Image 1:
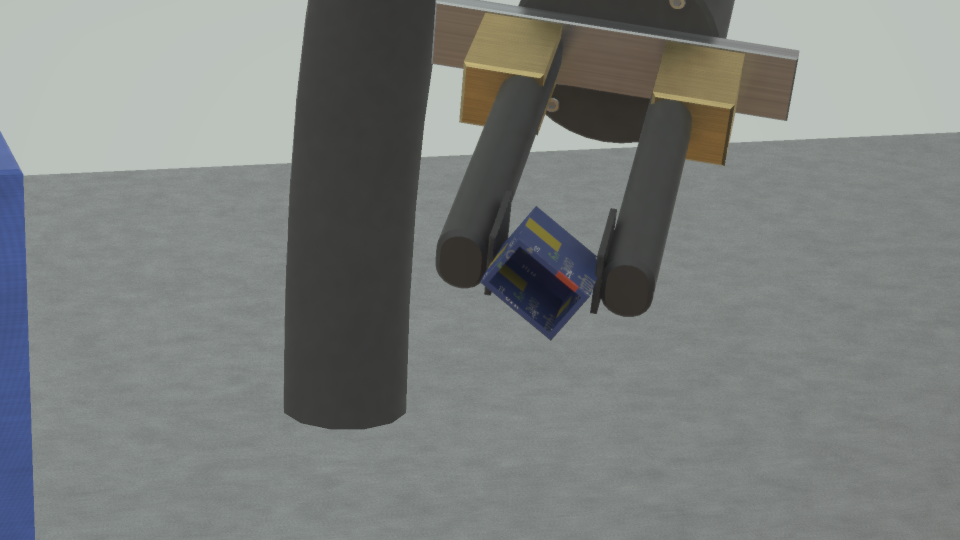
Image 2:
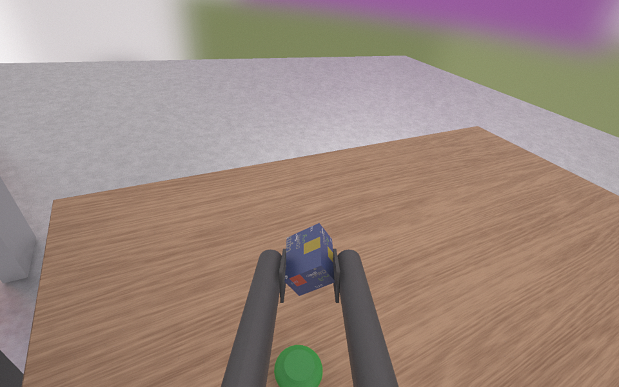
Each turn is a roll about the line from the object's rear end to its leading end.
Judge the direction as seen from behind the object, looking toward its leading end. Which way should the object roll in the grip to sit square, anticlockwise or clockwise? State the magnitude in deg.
Clockwise, 31.4 degrees

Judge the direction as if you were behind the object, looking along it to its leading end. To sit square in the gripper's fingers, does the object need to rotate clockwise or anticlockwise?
Clockwise

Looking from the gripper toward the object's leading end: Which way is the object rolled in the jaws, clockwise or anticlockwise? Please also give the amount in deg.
Anticlockwise, 31.4 degrees

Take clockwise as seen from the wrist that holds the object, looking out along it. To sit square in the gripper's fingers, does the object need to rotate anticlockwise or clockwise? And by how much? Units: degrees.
Clockwise, 31.4 degrees
